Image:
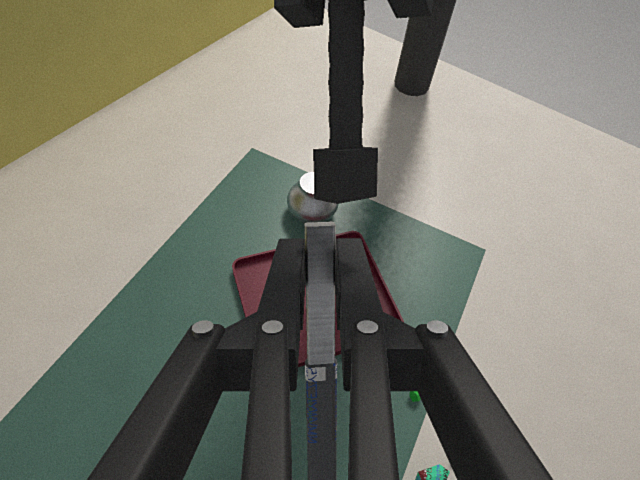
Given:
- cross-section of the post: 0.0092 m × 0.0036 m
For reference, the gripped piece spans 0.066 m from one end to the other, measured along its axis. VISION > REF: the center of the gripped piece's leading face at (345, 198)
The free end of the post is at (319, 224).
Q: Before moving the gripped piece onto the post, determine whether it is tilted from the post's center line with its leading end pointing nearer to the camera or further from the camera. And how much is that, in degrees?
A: 6° nearer
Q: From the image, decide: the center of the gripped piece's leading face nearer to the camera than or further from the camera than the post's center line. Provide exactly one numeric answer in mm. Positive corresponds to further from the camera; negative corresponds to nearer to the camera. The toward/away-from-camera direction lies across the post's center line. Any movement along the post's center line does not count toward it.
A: -8.5
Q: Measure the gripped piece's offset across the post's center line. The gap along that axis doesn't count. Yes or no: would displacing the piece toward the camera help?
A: No
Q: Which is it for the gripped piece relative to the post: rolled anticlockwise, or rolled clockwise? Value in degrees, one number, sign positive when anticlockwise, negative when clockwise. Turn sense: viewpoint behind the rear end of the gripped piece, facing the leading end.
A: 35
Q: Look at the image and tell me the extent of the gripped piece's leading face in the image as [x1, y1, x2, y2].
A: [312, 192, 378, 204]
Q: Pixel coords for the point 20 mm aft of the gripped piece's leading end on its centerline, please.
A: (346, 122)
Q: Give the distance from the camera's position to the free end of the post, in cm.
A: 13.5 cm
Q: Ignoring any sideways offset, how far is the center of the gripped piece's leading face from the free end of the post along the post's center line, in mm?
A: 10.6 mm
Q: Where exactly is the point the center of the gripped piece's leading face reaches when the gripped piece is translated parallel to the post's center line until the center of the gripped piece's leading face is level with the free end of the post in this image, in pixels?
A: (345, 234)
